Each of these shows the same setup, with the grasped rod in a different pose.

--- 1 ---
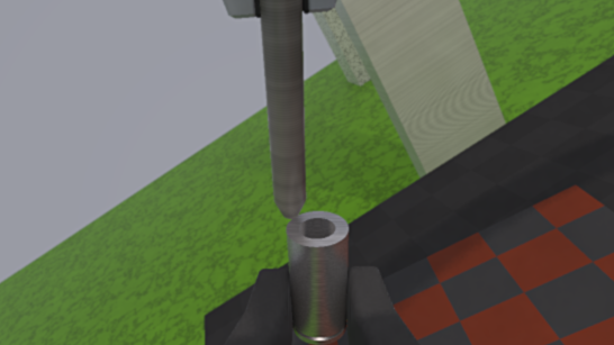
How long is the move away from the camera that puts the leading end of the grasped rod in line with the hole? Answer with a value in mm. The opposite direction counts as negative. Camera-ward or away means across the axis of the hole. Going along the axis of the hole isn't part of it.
-7

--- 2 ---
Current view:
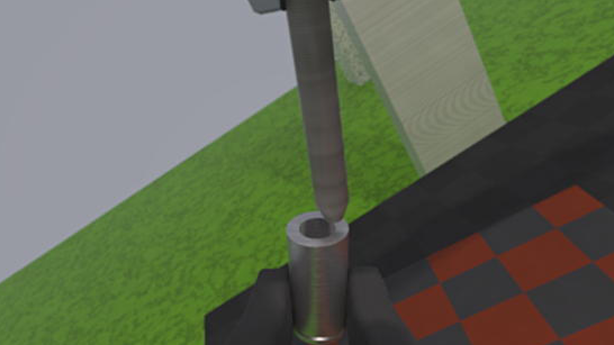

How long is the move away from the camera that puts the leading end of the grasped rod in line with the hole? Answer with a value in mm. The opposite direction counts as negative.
-1

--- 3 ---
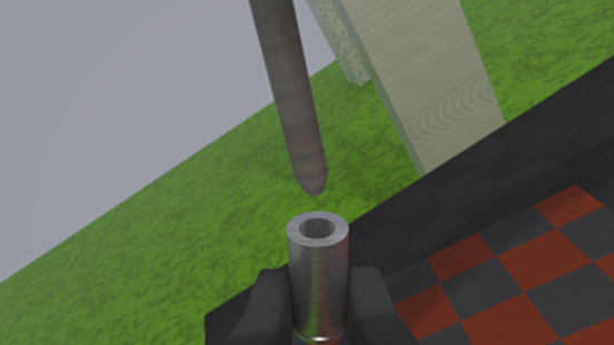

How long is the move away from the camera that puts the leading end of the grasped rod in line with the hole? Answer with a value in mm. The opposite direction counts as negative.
-2

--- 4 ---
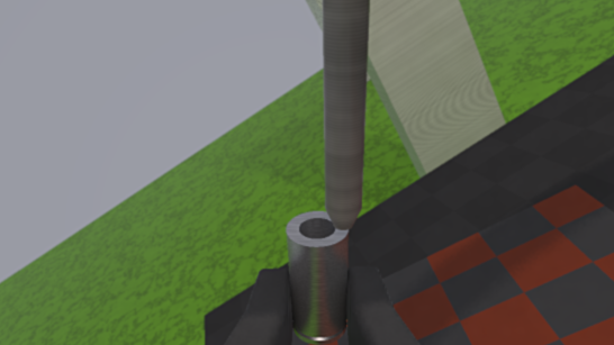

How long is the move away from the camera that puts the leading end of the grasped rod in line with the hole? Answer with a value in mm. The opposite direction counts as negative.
7

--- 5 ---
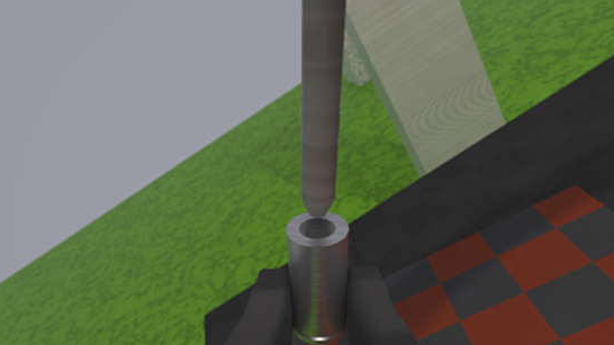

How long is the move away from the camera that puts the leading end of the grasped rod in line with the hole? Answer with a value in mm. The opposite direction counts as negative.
0

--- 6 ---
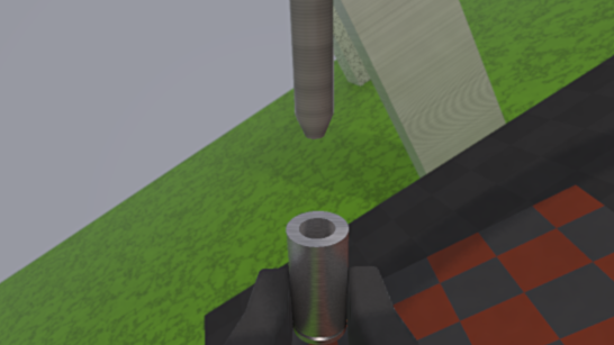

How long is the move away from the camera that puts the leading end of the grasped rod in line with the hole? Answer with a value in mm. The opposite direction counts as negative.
0

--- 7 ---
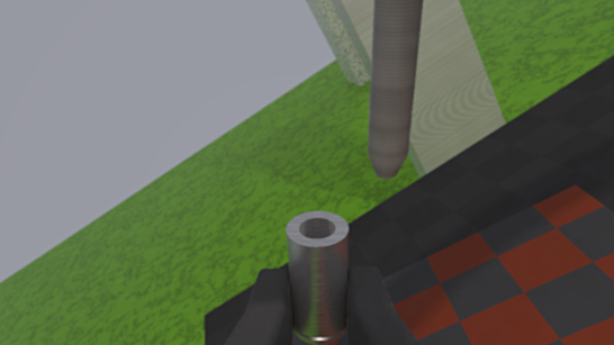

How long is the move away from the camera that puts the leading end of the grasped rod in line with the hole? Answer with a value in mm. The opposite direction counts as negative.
7

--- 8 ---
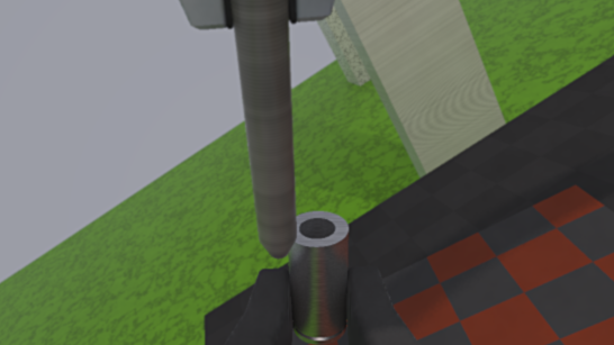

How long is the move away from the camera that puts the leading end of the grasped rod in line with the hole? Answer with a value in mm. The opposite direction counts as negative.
15
